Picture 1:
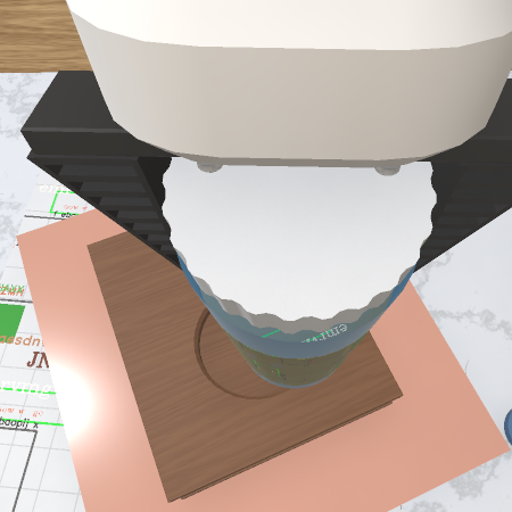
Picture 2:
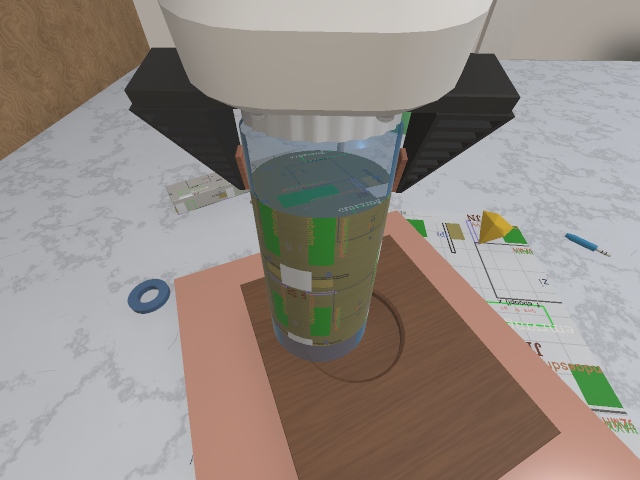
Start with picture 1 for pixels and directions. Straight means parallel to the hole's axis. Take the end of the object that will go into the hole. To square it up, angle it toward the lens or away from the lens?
Toward the lens
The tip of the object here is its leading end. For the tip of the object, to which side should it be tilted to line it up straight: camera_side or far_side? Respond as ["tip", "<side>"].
["tip", "camera_side"]
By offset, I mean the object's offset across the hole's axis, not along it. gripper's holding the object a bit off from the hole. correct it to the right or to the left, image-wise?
to the left
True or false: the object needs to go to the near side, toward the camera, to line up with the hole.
False
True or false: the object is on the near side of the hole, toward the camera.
True
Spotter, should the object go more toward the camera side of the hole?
No
